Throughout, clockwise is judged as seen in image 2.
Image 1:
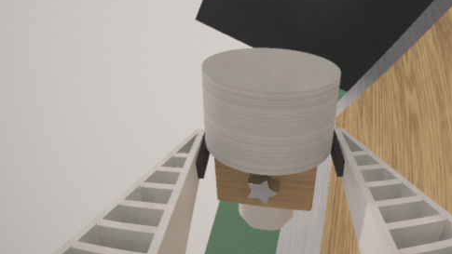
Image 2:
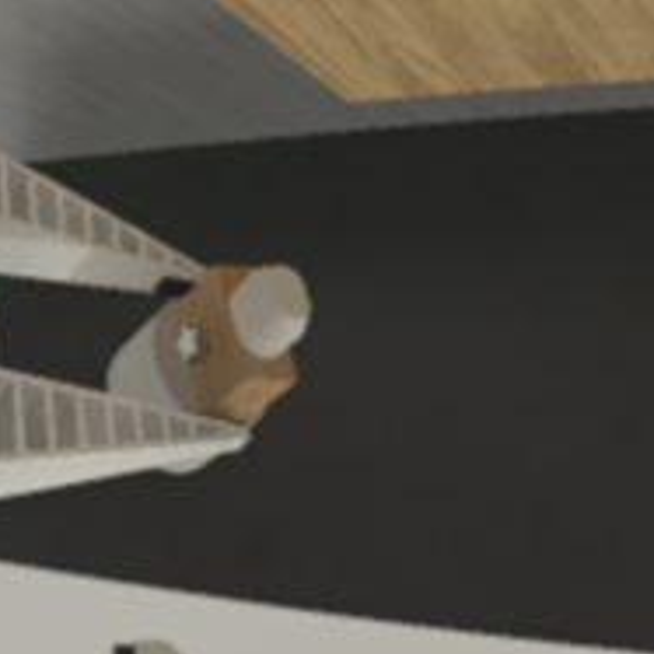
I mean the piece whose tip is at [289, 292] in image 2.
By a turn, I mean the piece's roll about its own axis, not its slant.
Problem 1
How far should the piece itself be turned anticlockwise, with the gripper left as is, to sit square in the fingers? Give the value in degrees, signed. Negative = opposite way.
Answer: -8.1
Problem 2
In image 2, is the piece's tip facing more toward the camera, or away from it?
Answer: Toward
